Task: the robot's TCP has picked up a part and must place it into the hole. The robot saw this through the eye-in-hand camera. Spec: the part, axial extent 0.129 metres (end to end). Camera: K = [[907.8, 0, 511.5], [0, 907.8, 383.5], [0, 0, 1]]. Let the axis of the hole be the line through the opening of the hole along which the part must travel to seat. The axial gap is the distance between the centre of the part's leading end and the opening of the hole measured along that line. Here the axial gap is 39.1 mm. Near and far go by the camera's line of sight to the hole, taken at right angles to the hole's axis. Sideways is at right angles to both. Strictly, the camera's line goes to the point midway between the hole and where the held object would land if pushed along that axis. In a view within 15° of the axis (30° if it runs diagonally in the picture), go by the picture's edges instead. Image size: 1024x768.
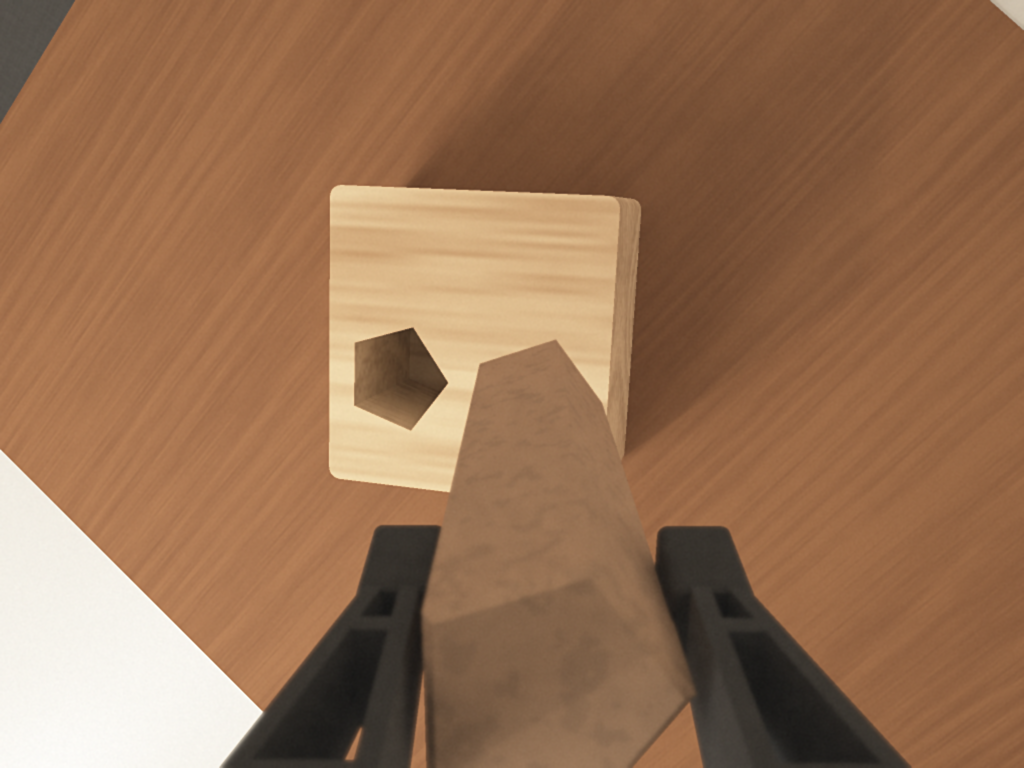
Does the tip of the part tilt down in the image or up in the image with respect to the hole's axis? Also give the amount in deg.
10° up
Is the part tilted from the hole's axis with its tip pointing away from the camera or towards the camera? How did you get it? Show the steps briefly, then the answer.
Tip at x=534, y=401
50 mm back along its center line: x=536, y=466
If it were straight, that would be at x=478, y=451
The difference has a component of 40.2 px towards the camera
At about 4.82 px/mm, that's 40.2 / 4.82 = 8.3 mm
Its rear end leans asin(8.3 / 50) = 10° that way, so its tip points away from the camera
Answer: away
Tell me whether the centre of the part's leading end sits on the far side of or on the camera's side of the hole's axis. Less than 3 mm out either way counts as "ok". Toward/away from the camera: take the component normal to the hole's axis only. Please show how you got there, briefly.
Tip at x=534, y=401, hole at x=395, y=378
Gap along the axis ≈ 39.1 mm
Pushed straight in, it lands at x=564, y=374
Its miss has a component of 145.3 px towards the camera
Scale that way ≈ 3.19 px/mm
Offset = 145.3 / 3.19 = 45.5 mm
Answer: camera's side
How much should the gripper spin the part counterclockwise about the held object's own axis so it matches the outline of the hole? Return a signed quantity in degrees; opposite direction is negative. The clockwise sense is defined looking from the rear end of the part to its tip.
-2
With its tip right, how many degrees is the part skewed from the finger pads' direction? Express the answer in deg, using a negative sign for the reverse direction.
0
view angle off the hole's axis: 24°
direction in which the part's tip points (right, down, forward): [0.01, -0.23, 0.97]
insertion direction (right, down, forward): [0.24, -0.18, 0.95]
